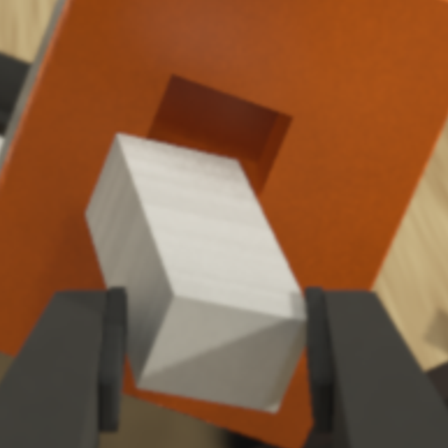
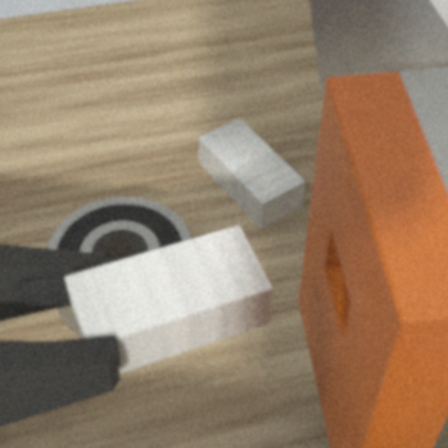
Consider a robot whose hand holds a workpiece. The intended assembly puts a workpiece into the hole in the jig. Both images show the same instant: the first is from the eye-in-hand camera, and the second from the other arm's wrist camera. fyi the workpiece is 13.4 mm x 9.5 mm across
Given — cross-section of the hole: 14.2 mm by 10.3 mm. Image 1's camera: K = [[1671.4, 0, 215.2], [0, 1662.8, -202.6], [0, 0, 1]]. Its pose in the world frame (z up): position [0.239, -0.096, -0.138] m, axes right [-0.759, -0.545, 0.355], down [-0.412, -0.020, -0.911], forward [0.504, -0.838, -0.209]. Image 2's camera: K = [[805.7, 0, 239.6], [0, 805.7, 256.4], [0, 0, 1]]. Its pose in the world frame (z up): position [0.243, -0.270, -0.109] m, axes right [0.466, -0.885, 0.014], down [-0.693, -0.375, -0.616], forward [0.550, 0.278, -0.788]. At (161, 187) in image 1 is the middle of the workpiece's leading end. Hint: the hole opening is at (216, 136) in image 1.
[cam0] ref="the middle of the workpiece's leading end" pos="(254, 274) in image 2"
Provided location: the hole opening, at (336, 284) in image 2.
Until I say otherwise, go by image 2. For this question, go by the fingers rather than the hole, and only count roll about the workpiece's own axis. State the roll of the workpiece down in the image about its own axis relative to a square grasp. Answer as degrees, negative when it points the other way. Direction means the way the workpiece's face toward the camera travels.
21
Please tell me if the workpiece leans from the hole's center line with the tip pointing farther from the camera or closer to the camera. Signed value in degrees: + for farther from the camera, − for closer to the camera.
8
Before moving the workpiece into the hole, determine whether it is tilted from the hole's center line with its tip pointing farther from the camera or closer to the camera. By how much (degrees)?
8° farther
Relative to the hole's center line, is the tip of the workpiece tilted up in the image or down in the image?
up
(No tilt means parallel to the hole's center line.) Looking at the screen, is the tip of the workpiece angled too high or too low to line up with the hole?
Too high
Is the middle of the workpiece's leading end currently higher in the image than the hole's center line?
yes
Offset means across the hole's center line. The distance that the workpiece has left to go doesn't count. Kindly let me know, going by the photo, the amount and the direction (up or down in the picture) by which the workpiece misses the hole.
Up, 2.9 mm
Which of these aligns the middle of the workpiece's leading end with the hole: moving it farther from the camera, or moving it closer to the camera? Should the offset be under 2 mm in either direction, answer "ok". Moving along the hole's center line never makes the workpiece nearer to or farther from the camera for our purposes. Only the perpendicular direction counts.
closer
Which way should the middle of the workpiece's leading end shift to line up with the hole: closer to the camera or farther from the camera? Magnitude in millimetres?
4.8 mm closer
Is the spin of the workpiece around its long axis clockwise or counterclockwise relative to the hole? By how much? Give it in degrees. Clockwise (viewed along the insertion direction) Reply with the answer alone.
0°
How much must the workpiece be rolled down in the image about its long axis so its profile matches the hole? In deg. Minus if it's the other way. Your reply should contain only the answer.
0
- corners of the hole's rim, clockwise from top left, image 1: (171, 73), (293, 116), (259, 197), (138, 155)
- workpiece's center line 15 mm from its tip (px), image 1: (193, 269)
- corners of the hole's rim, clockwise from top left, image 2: (330, 227), (351, 302), (342, 341), (324, 268)
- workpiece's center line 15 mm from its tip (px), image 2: (164, 302)
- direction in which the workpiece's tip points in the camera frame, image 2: [0.93, -0.28, 0.24]
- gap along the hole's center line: 12.0 mm
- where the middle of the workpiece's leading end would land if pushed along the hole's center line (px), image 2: (328, 266)
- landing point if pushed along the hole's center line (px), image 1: (165, 138)
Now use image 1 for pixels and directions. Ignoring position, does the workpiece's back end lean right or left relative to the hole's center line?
right
